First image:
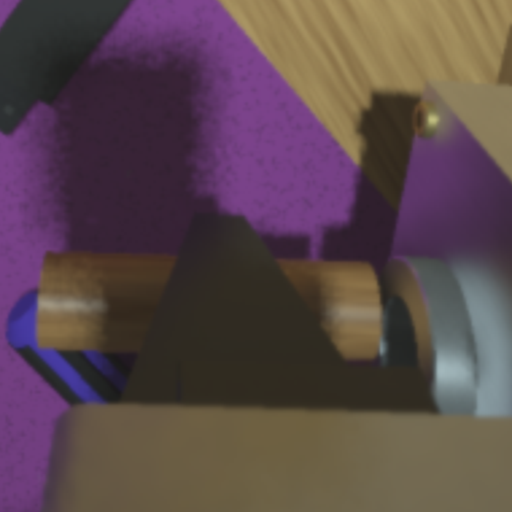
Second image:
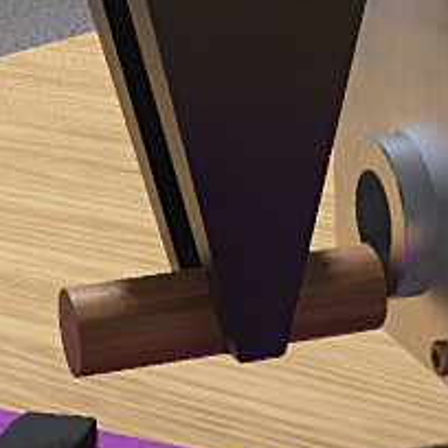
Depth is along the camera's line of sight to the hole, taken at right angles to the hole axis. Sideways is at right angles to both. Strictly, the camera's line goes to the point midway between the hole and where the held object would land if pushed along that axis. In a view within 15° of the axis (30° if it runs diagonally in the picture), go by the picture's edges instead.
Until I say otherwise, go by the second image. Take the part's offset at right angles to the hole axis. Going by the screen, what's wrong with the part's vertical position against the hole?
It's low
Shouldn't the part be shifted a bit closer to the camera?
Yes
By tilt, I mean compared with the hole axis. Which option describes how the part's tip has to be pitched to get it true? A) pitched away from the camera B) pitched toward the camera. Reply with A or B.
B
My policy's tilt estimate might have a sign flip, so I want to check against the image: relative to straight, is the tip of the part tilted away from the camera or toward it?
The tip is tilted away from the camera.
